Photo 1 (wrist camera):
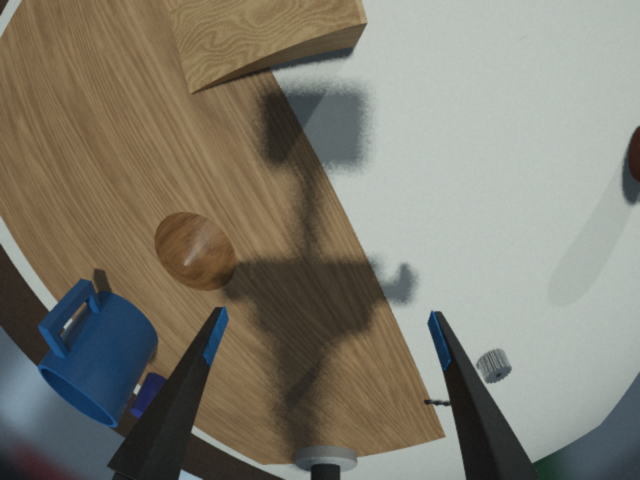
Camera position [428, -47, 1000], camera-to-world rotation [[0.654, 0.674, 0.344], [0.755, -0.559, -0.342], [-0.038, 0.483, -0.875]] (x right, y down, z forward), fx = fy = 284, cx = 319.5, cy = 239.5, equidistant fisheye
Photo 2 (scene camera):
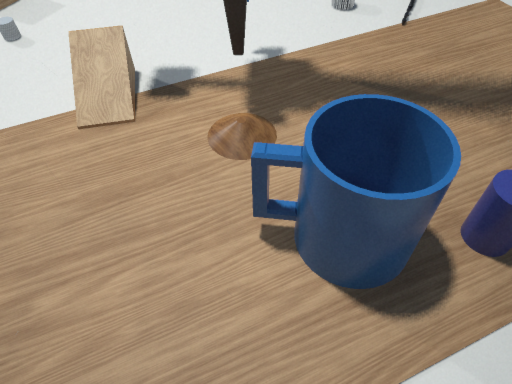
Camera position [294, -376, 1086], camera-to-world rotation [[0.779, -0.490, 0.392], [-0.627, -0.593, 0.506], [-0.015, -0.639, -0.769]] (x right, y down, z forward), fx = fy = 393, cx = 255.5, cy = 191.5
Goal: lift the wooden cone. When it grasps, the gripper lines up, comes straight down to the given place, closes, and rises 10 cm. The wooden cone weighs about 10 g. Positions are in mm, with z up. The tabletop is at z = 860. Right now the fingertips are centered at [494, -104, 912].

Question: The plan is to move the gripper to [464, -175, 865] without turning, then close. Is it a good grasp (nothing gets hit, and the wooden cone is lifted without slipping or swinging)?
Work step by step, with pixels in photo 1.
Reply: Open fingertips: [158, 282] and [283, 290]
Their height above the table: 5 mm
Way in: clear.
The fingers overlap it by 3 mm from their tips.
They only catch its edge, so the first finger pushes it aside.
Answer: No.

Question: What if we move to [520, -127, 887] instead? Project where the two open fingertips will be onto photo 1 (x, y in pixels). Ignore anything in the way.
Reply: [251, 326] and [403, 330]

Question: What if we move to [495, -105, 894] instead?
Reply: [239, 290] and [418, 294]

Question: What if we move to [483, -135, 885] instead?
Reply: [196, 291] and [355, 298]

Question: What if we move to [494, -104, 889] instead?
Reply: [240, 281] and [417, 284]

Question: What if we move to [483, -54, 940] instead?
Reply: [277, 281] and [553, 277]

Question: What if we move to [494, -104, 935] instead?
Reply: [212, 351] and [442, 356]

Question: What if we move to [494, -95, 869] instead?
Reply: [259, 253] and [421, 255]
